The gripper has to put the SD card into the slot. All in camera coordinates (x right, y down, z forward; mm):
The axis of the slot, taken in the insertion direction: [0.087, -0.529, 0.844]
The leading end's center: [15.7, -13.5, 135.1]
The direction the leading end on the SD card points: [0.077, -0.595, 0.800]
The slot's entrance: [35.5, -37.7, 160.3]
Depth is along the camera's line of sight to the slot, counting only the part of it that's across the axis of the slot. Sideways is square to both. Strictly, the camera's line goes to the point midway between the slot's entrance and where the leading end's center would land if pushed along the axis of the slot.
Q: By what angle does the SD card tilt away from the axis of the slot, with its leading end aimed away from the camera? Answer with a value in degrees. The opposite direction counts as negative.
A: -5

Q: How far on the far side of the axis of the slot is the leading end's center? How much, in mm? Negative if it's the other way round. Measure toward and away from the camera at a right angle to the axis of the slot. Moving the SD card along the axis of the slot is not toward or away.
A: +3.1

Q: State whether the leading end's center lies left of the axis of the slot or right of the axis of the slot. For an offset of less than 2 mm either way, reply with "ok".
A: left
